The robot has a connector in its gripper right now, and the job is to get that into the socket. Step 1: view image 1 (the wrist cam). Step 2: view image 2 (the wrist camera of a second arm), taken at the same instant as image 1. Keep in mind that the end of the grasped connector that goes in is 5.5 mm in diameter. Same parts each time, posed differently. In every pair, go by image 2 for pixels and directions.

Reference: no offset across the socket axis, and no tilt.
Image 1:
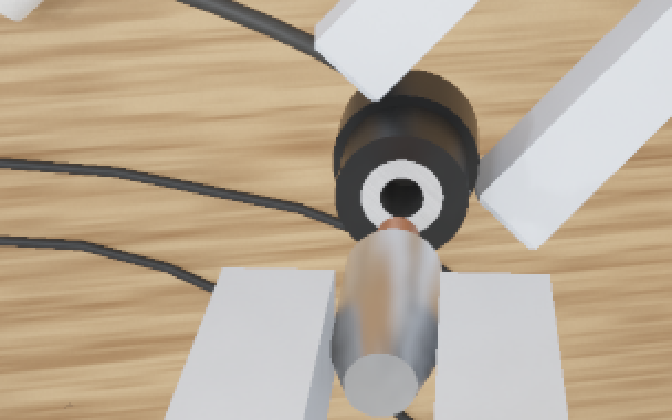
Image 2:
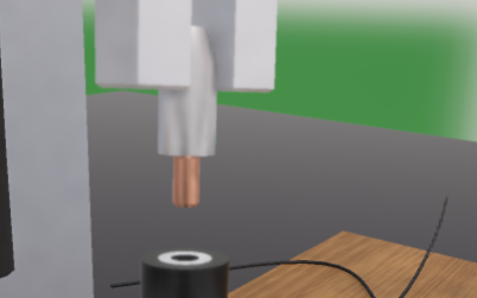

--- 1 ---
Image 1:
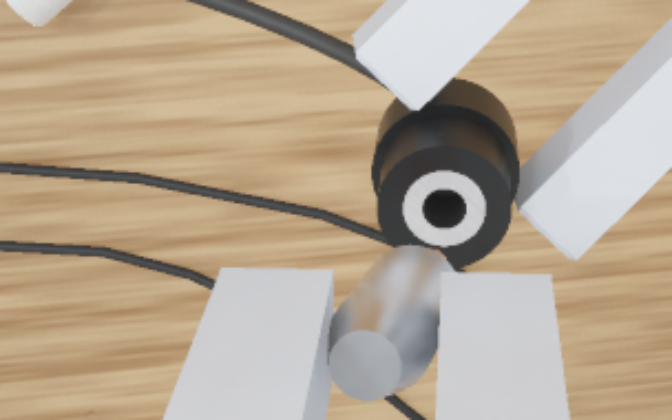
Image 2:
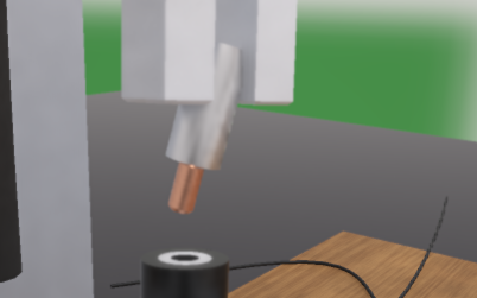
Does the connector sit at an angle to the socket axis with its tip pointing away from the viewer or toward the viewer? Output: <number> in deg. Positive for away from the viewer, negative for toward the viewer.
2

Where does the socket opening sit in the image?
[185, 258]

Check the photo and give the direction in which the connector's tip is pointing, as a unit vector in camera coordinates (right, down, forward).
[-0.27, 0.95, 0.18]

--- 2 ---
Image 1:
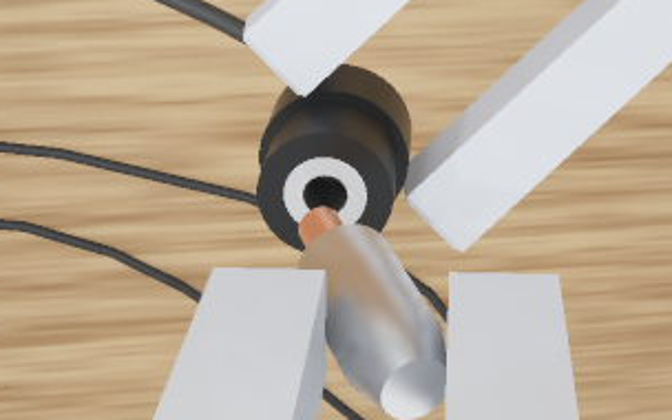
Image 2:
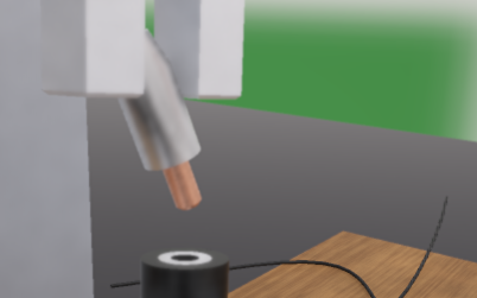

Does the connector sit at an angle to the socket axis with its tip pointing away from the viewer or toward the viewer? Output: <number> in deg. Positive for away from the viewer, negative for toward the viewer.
13

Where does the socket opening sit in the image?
[185, 258]

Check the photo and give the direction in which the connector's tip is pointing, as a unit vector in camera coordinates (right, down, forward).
[0.29, 0.87, 0.39]
